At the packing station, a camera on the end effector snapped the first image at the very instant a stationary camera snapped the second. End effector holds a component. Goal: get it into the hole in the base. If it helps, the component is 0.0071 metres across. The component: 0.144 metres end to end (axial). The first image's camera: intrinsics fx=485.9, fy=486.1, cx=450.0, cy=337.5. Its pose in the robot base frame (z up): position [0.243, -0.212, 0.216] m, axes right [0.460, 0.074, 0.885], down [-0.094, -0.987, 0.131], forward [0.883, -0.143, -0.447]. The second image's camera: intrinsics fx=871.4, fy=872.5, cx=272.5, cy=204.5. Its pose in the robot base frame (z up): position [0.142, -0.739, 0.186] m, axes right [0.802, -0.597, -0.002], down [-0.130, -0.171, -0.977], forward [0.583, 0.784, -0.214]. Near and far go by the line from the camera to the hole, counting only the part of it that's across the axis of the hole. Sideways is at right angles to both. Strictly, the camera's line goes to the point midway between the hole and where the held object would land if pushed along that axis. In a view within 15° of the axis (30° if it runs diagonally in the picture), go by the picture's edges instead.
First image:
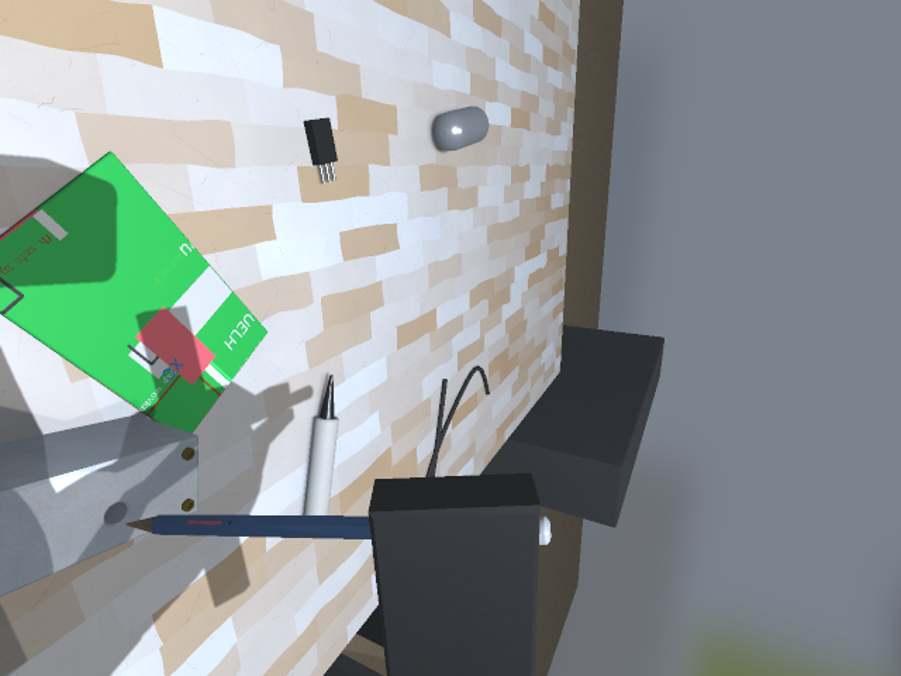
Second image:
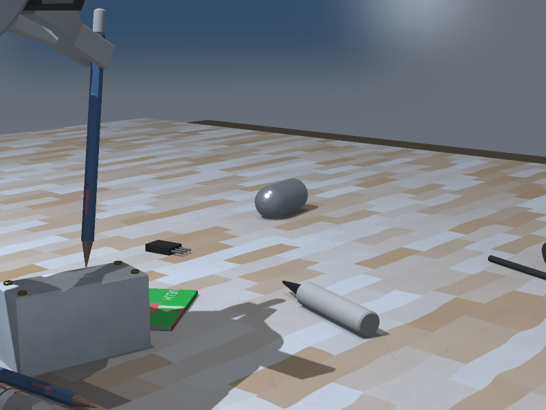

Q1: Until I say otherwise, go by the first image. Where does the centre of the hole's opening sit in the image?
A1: (117, 514)

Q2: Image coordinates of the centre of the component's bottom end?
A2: (126, 524)

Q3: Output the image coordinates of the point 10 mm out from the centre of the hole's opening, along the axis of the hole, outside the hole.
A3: (134, 522)

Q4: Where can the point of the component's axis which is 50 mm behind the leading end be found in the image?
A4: (248, 526)

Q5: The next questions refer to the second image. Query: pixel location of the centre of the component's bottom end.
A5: (86, 267)

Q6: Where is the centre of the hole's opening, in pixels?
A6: (86, 277)

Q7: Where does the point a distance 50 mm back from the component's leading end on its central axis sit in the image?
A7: (91, 176)

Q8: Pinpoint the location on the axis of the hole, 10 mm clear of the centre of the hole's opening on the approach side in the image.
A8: (85, 260)

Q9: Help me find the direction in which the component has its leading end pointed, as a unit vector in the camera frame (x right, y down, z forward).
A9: [-0.04, 1.00, -0.07]

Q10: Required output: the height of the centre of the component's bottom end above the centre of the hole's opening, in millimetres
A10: 6.5 mm

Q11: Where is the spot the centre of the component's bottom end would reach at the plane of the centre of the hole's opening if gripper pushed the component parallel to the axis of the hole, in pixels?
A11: (86, 278)

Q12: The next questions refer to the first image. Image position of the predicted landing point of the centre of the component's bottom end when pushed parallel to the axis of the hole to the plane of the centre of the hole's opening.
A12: (115, 518)

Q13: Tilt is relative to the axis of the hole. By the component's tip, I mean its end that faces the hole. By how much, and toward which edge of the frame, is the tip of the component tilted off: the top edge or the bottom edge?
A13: 17° toward the bottom edge

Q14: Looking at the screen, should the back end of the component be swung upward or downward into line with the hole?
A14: downward
